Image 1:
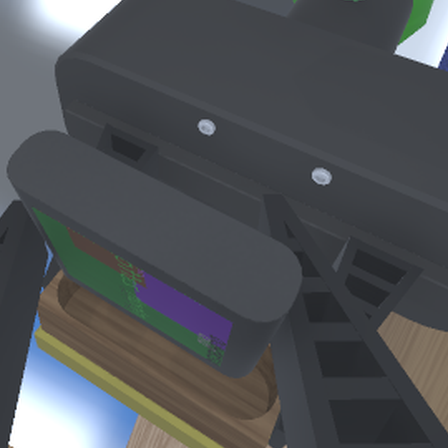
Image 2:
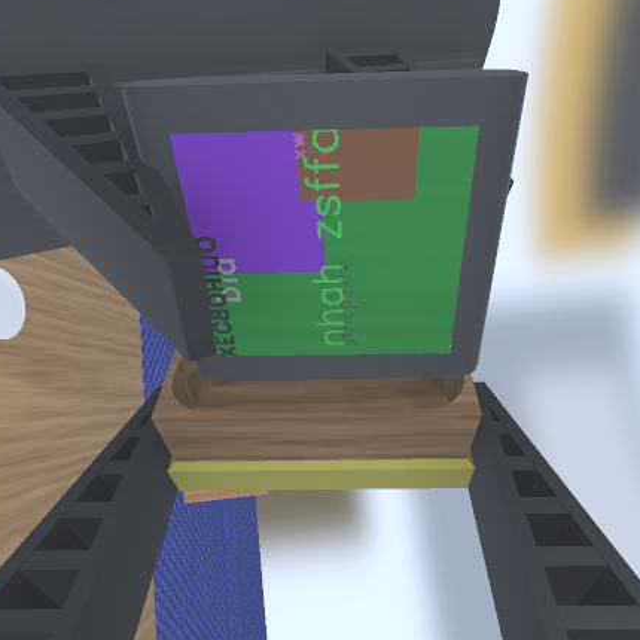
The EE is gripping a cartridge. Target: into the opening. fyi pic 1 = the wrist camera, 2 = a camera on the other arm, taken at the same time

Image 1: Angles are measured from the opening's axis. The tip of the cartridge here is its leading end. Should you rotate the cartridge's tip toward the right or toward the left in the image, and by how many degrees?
Toward the left, 4°

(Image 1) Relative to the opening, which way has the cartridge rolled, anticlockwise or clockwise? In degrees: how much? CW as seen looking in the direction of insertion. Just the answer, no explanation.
clockwise, 1°

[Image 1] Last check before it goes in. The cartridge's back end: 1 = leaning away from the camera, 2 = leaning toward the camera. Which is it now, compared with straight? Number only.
2

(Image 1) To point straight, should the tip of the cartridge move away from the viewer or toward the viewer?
toward

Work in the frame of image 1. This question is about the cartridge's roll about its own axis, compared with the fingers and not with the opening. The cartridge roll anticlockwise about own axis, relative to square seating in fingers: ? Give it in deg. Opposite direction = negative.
-31

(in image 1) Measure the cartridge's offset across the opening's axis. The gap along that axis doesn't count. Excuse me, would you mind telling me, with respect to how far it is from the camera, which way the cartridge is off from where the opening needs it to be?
Too far from the camera

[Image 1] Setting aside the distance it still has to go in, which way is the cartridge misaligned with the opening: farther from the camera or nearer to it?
Farther
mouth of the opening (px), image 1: (164, 327)
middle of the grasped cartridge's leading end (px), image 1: (156, 299)
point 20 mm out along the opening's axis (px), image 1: (170, 282)
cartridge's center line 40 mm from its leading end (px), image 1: (144, 221)
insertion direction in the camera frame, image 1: [-0.06, 0.71, 0.70]
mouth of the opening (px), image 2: (317, 370)
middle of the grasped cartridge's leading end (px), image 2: (335, 357)
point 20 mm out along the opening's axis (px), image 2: (310, 288)
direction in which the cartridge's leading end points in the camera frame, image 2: [0.03, 0.84, 0.55]
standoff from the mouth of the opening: 6.0 mm
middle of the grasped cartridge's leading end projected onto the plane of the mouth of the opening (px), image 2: (336, 378)
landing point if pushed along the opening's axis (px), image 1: (155, 312)

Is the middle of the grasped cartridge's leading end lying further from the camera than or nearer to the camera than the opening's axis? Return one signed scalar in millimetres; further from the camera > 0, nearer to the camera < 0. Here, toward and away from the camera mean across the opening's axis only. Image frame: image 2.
-2.2

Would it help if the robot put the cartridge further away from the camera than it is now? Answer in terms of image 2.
Yes
